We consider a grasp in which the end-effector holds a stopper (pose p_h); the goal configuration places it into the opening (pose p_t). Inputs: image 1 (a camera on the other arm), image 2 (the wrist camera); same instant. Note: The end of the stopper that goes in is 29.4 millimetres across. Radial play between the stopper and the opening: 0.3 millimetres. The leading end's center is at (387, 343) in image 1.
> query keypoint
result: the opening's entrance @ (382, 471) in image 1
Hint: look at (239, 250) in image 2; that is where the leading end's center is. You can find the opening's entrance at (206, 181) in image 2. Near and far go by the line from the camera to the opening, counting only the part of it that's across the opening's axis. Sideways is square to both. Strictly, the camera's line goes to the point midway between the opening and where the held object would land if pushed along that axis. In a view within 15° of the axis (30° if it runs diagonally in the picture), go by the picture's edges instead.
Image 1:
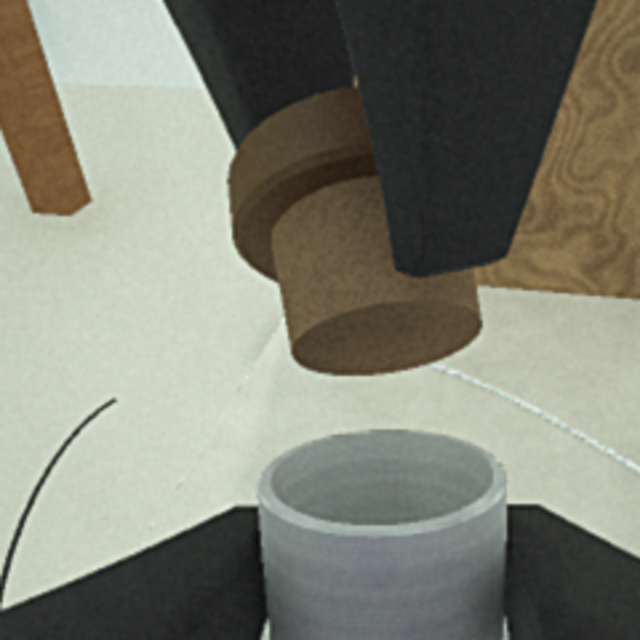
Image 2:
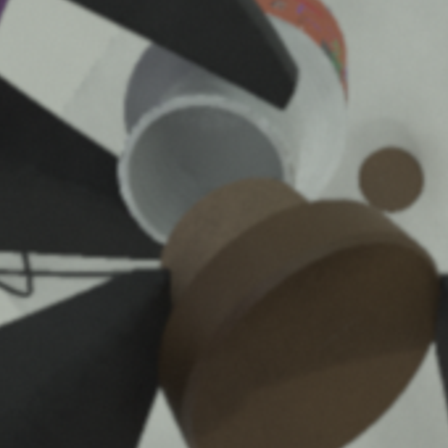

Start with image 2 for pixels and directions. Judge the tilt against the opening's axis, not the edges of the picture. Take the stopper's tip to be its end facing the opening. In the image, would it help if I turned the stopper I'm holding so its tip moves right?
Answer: Yes
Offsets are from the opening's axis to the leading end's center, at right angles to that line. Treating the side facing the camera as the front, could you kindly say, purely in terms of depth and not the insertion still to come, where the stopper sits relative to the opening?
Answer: Behind it
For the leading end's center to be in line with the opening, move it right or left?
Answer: Left
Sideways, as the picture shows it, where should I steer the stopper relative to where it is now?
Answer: Further left
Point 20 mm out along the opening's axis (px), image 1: (378, 326)
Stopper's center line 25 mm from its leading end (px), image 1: (363, 196)
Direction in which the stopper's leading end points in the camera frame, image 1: [0.16, 0.94, -0.31]
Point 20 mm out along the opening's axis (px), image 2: (180, 231)
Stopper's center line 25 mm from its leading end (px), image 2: (316, 349)
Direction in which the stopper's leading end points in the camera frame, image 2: [-0.52, -0.41, 0.75]
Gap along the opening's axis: 15 mm
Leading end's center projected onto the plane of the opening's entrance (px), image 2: (252, 209)
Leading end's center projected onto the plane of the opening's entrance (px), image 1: (390, 443)
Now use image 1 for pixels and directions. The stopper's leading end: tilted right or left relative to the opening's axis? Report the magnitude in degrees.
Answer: Right, 7°
